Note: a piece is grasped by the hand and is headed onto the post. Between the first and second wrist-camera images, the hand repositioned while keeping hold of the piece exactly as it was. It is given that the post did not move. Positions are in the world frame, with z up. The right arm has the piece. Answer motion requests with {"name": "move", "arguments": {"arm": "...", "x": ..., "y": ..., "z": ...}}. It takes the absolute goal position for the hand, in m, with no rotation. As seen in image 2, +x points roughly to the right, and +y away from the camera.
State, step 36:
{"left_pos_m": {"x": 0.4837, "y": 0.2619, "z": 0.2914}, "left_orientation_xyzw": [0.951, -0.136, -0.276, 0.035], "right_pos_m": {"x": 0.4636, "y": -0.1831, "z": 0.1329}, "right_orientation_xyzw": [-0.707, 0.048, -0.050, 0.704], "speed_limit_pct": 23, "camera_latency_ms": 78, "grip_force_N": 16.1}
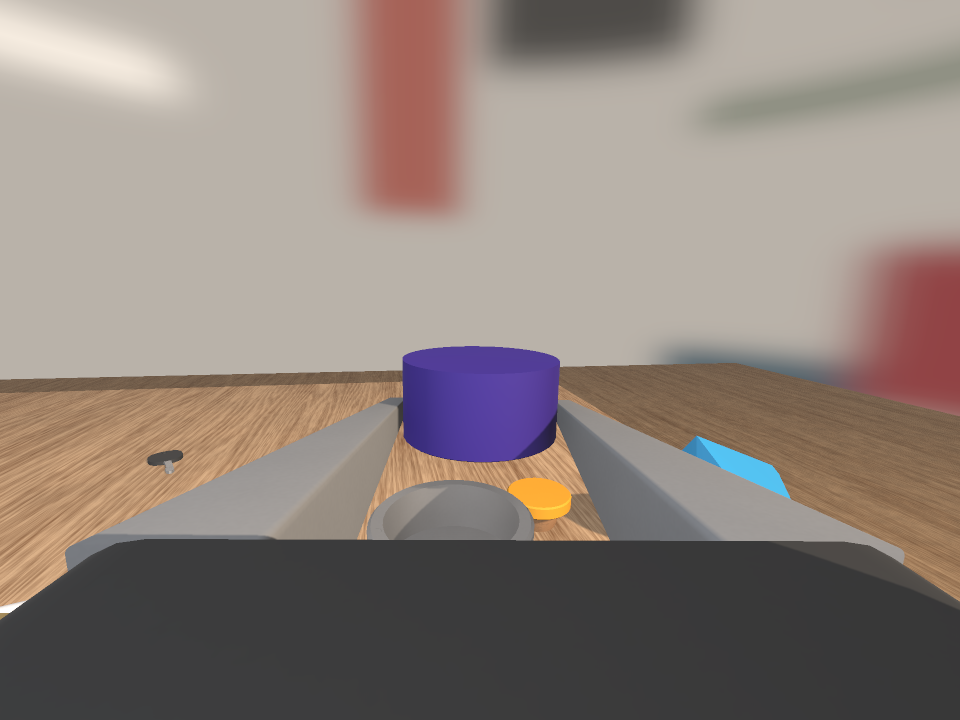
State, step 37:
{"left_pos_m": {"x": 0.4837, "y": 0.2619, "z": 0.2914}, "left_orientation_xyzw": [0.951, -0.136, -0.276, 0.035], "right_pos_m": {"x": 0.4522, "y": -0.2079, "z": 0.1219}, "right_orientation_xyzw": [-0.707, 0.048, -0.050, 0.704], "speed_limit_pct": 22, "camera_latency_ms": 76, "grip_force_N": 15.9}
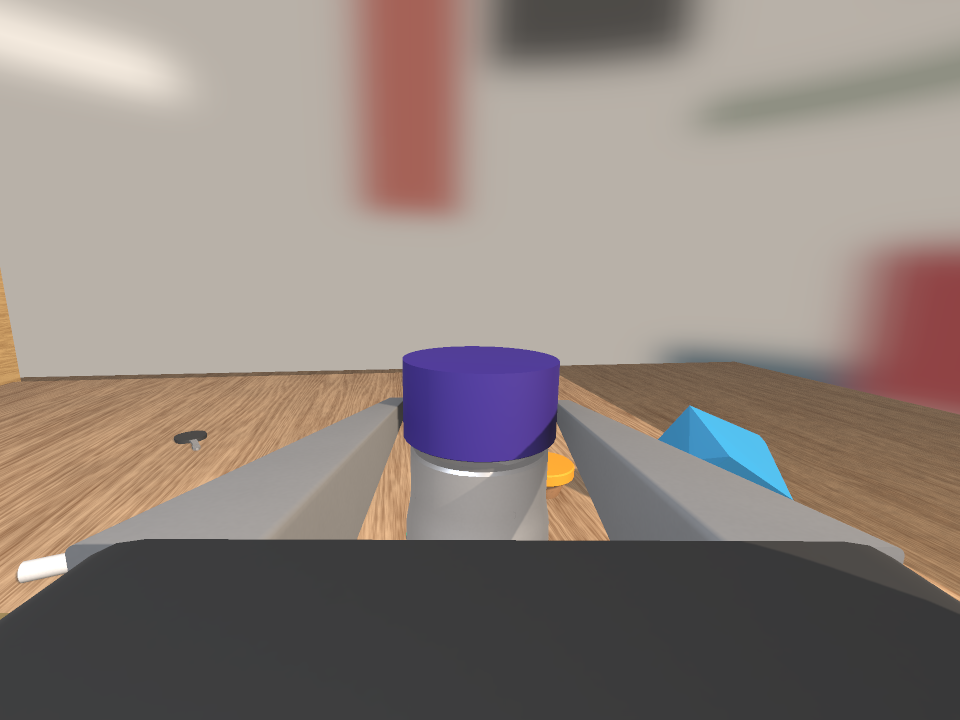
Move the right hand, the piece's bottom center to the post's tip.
{"name": "move", "arguments": {"arm": "right", "x": 0.4522, "y": -0.2081, "z": 0.1178}}

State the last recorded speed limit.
22%
